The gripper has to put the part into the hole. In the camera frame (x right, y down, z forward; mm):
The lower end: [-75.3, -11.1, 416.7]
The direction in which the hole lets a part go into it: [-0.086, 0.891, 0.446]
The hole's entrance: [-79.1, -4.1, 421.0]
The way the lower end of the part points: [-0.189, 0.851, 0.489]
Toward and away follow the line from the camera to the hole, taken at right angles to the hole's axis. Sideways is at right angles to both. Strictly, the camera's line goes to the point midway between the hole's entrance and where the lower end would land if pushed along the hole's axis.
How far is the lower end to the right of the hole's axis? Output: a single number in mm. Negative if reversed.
3
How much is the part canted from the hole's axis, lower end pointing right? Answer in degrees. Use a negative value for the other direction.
-5
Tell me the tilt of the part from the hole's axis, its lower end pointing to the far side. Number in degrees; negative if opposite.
4
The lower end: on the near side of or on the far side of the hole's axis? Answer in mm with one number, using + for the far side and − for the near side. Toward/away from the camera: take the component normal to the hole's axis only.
-1
